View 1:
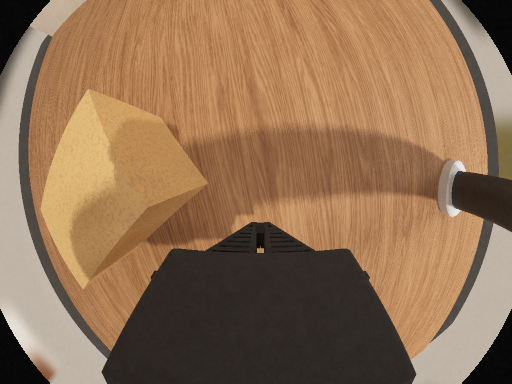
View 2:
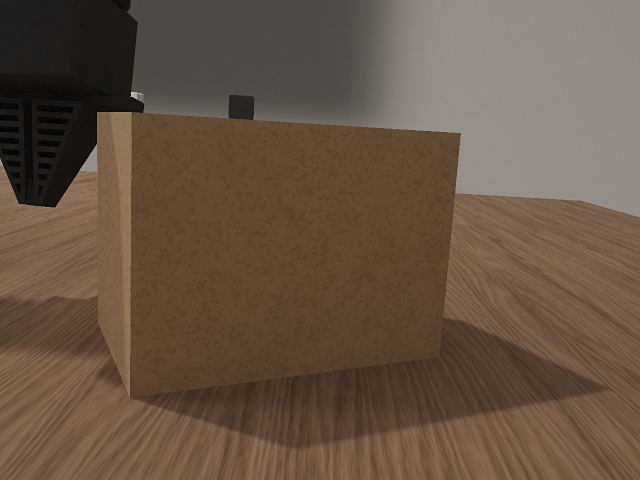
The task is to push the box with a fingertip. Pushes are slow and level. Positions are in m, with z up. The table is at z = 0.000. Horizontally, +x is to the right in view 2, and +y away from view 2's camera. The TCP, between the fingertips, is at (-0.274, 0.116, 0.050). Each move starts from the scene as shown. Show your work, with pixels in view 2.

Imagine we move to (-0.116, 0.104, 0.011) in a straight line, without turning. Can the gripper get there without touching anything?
Path of the gripper's tip: (37, 205) to (333, 300)
Height above the table: 0.050 m to 0.011 m
After 0.051 m, the body of the gripper hits the box at (227, 137).
Answer: No.

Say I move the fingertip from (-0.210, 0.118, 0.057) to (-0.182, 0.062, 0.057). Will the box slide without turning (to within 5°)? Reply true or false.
Center of mass: (267, 233)
Path: (160, 197) to (190, 215)
Looking along the push, its line passes 0.033 m right of the center of mass.
Pushing on the right turns it counterclockwise.
Answer: false
